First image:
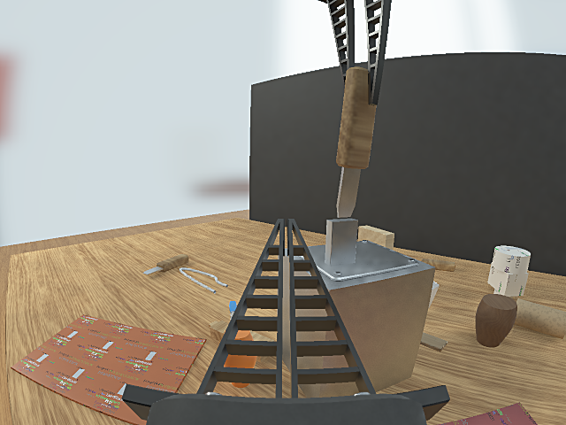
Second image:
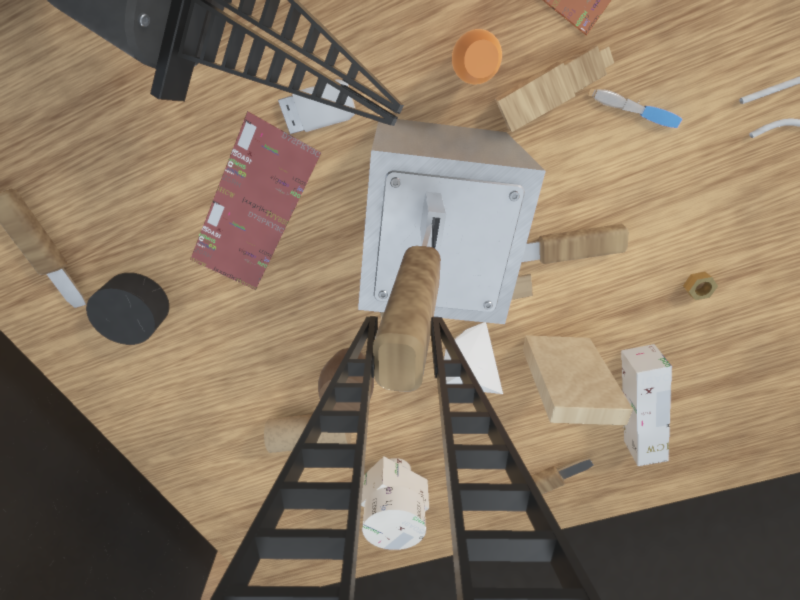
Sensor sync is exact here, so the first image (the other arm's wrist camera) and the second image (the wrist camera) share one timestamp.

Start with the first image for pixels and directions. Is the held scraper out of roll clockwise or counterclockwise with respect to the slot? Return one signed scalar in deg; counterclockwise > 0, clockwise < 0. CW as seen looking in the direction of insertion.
6
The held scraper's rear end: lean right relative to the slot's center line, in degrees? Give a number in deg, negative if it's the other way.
6
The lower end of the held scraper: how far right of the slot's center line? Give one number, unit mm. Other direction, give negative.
1.0
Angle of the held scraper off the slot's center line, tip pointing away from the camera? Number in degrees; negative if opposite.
6
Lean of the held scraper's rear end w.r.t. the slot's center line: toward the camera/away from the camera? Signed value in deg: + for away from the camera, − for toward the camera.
-6
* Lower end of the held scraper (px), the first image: [344, 217]
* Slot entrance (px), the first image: [342, 220]
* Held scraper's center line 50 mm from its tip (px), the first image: [355, 143]
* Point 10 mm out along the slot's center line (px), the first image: [343, 205]
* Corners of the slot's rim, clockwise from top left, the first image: [331, 220], [350, 218], [353, 219], [333, 221]
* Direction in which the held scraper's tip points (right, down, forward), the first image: [-0.10, 0.95, 0.28]
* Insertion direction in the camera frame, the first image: [-0.02, 0.99, 0.16]
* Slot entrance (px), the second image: [434, 233]
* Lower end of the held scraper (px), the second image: [430, 235]
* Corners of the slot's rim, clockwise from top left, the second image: [432, 216], [440, 217], [435, 249], [427, 248]
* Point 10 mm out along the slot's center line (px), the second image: [435, 241]
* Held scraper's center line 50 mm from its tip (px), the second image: [417, 287]
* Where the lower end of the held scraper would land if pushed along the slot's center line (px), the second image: [430, 233]
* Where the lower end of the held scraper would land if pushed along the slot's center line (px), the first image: [343, 220]
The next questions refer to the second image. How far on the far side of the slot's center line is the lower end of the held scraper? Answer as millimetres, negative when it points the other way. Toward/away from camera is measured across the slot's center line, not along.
-0.4
